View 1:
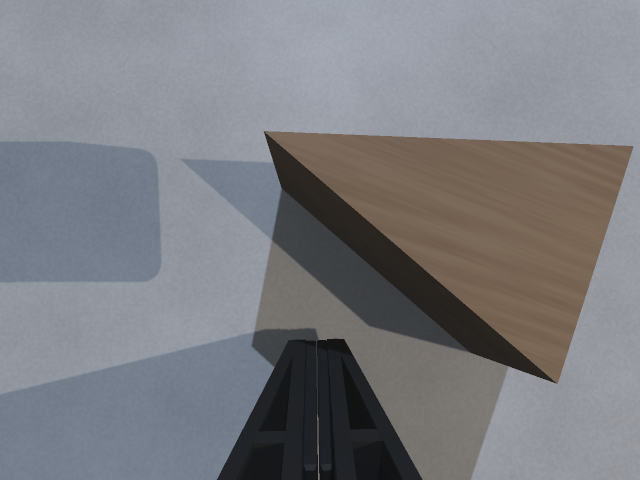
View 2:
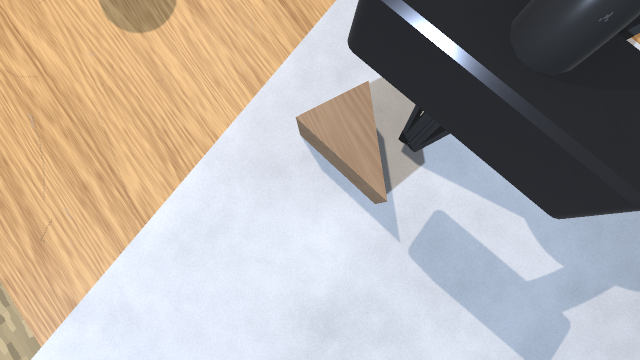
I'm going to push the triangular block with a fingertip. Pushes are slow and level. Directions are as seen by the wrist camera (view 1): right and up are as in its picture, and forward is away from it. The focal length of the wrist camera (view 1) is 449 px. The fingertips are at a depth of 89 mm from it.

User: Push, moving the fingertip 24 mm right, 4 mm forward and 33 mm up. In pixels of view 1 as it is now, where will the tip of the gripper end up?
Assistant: (433, 204)

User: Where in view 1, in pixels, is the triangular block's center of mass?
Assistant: (448, 233)

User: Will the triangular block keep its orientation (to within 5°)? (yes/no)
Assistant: no

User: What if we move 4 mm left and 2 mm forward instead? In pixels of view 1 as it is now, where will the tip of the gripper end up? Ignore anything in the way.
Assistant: (295, 367)
